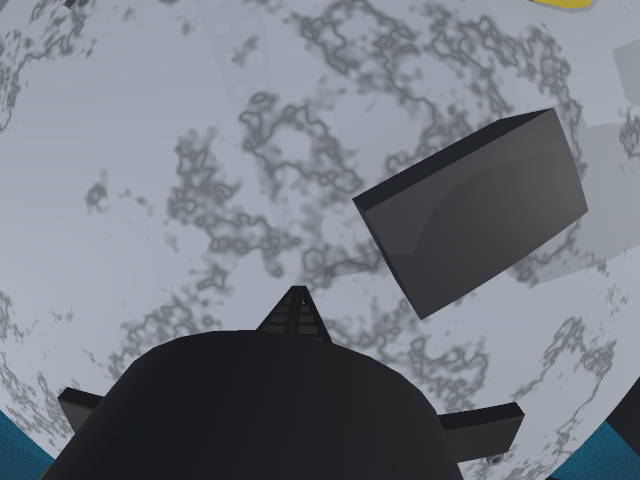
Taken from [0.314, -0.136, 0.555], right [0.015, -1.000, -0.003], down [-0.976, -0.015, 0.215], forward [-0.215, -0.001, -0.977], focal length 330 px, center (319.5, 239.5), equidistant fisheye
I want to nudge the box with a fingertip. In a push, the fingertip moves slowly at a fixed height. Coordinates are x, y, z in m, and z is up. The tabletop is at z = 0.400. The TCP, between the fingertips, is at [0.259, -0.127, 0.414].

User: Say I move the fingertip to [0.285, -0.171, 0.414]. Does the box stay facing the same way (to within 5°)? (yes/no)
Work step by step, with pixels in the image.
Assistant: The push goes from [299, 290] to [399, 236].
In the image, it goes mostly right.
The center of mass is at [470, 203]. Projected to the push's height, it's at [462, 200].
The push's line passes through the center of mass.
Pushing right, through the center of mass, slides it with almost no turn.
Answer: yes
